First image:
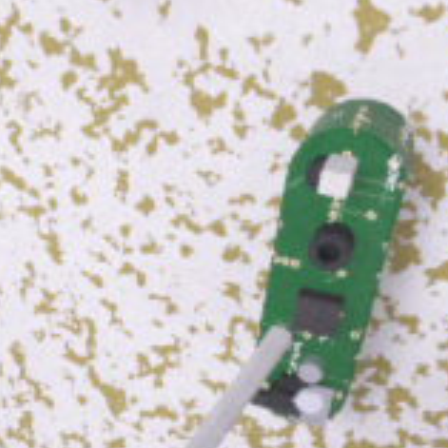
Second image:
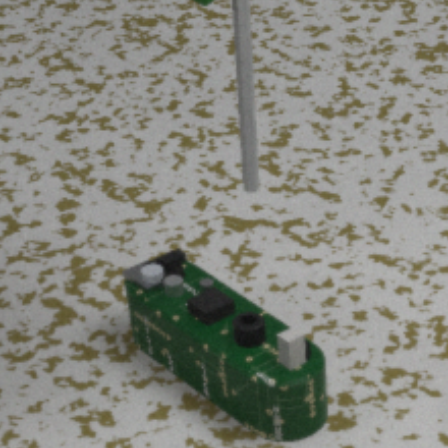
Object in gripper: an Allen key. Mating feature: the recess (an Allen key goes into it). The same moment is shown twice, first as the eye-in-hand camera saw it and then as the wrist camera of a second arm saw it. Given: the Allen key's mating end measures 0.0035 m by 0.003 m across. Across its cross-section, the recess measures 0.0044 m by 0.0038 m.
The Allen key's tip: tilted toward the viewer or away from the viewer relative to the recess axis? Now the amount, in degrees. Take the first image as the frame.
toward, 14 deg
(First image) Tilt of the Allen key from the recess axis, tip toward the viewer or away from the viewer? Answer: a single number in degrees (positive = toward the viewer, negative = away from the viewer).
14
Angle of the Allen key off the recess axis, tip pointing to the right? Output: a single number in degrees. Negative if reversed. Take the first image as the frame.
8
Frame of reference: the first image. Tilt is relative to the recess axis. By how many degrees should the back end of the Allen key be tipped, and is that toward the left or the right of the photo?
8°, toward the right.
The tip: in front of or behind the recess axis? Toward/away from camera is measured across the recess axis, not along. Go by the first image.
in front
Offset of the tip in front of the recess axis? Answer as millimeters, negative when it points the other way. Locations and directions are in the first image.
4.1
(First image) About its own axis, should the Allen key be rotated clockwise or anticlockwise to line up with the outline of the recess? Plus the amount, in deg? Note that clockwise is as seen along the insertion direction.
Hard to tell from this view: somewhere between 6 deg clockwise and 31 deg anticlockwise. I'd look again from closer, or from another side.
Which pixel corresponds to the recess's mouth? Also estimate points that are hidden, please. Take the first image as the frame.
(328,253)
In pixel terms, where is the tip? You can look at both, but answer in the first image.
(281,334)
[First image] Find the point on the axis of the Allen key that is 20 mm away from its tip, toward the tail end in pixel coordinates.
(213,430)
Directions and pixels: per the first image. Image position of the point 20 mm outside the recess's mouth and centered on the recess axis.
(304,310)
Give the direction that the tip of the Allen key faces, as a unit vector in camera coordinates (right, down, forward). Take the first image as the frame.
[0.58, -0.63, 0.51]
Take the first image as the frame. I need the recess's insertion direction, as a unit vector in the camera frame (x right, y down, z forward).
[0.43, -0.54, 0.72]
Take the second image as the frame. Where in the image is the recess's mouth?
(248,320)
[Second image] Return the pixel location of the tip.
(251,190)
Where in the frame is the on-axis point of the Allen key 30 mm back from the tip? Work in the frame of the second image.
(243,41)
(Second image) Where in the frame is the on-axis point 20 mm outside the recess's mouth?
(241,243)
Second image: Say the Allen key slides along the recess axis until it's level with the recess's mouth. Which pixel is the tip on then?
(263,326)
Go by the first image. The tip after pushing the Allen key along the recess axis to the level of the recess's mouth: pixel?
(328,230)
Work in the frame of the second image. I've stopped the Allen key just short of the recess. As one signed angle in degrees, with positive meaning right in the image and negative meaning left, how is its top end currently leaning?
2°
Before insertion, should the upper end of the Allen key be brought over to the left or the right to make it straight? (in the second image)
left
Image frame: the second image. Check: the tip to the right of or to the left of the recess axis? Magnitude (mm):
right, 3.2 mm
